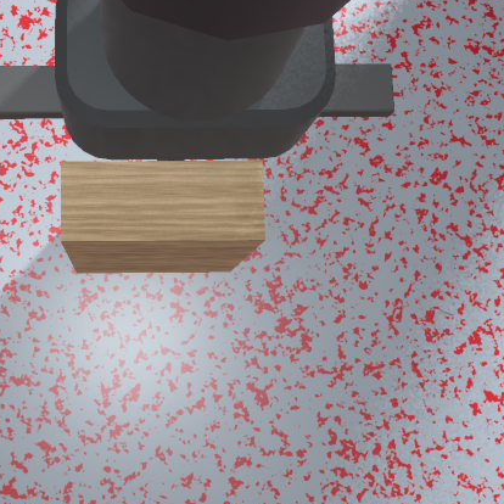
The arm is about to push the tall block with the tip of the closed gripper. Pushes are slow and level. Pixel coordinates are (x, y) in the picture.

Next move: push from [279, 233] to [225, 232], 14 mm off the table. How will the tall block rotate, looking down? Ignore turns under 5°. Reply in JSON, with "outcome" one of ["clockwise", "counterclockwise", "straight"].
{"outcome": "straight"}
